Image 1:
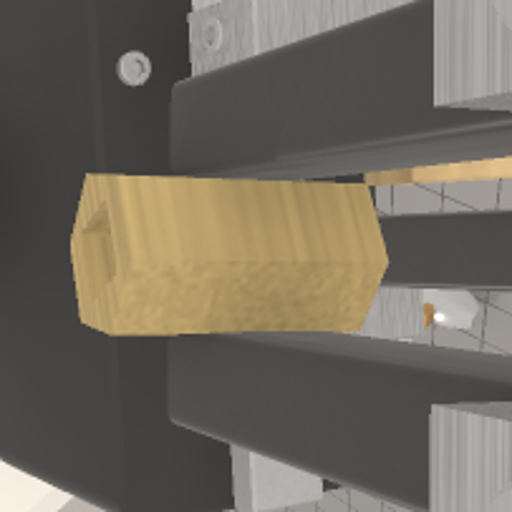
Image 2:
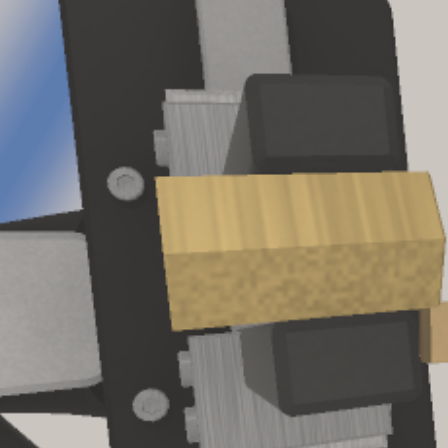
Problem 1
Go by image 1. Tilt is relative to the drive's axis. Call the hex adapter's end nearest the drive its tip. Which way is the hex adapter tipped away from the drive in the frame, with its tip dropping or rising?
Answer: dropping

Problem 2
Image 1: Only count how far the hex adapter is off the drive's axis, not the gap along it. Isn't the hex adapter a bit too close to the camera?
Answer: No

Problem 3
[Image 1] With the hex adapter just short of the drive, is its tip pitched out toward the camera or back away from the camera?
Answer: Out toward the camera

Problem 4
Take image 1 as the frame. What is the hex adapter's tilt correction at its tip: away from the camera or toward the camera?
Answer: The tip needs 4° away from the camera.

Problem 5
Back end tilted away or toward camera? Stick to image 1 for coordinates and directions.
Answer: away

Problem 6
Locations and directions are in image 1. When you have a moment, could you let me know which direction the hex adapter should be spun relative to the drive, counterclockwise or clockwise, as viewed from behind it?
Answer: Clockwise

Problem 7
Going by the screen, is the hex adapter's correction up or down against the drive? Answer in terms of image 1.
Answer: The correction is up on the screen.

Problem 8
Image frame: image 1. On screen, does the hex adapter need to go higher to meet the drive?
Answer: Yes

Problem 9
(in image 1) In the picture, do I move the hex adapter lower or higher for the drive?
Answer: Move it higher in the picture.
